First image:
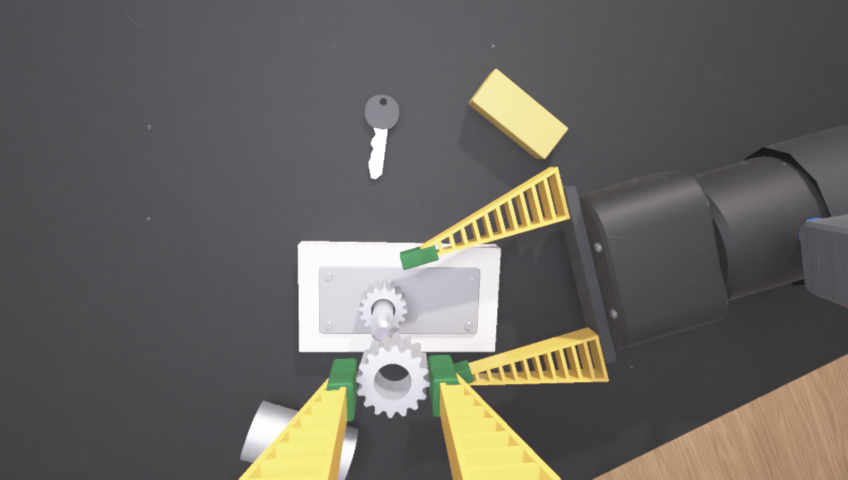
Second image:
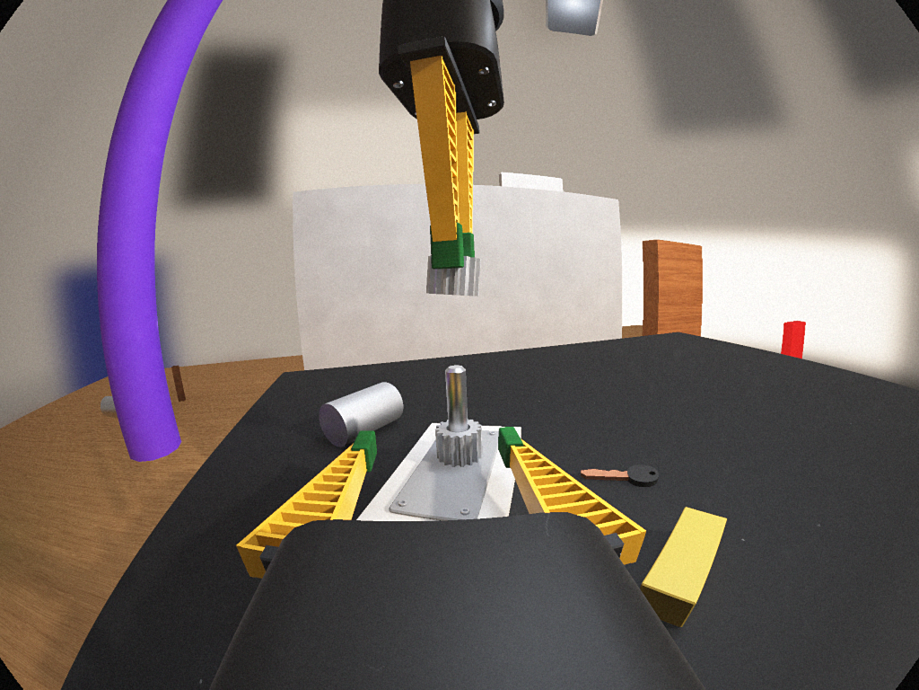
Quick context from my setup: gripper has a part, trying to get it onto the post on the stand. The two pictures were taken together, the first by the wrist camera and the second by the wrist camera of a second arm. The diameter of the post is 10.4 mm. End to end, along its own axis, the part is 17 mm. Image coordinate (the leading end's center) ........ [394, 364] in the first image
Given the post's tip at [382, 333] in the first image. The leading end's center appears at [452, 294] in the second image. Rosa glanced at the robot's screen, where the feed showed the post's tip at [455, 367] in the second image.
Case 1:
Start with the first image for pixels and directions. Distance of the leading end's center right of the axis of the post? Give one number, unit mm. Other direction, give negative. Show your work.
Leading end at [394, 364], post at [382, 333]
Gap along the axis ≈ 36.3 mm
Pushed straight on, it lands at [393, 330]
Its miss has a component of 11.4 px right
Scale that way ≈ 2.23 px/mm
Offset = 11.4 / 2.23 = 5.1 mm
Final answer: 5.1
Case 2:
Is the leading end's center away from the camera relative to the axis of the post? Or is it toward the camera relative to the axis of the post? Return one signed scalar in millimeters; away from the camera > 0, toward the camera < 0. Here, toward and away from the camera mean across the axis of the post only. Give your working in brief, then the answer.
The first image: leading end at [394, 364], post at [382, 333]
The second image: leading end at [452, 294], post at [455, 367]
Let g be the gap along the axis, d the offset away from the first image's camera, and s the offset to the right in the first image
s ≈ 5.1 mm
In the first image it looks 11.3 mm out along the axis: 0.36 g + 0.93 d - 0.03 s = 11.3
In the second image it looks 33.8 mm out along the axis: 0.97 g + 0.06 d - 0.24 s = 33.8
Solving: g = 36.2 mm, d = -1.7 mm
Final answer: -1.7
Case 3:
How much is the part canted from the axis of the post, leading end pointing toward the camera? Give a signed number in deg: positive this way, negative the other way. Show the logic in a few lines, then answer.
If it were straight, the part would be seen about 24° from end-on
It's seen about 19° from end-on
Its back end leans 24 - 19 = 5° toward the camera, so its leading end points away from the camera
Final answer: -5
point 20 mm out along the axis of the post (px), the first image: [381, 351]
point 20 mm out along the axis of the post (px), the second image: [453, 327]
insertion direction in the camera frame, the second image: [0.05, 0.98, 0.18]
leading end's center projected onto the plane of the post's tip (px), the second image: [456, 369]
